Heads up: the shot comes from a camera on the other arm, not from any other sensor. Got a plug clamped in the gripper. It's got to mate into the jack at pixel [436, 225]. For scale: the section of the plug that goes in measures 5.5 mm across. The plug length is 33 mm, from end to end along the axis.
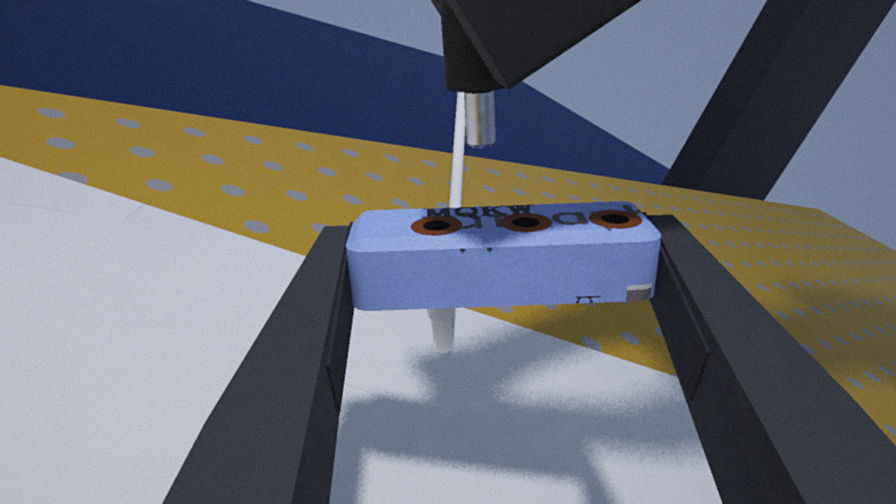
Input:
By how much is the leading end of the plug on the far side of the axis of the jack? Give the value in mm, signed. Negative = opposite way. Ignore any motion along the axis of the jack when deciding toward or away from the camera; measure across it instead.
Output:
-8
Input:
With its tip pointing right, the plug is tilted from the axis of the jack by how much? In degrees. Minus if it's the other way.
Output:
2
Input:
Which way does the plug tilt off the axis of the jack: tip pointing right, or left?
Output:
right
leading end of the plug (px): [481, 145]
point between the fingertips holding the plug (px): [456, 25]
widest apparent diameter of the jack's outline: 28 px
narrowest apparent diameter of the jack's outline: 10 px
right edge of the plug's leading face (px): [491, 144]
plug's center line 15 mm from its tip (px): [477, 63]
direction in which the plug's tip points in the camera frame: [0.07, 0.91, 0.41]
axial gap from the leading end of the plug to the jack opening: 19 mm
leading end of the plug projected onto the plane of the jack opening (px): [482, 238]
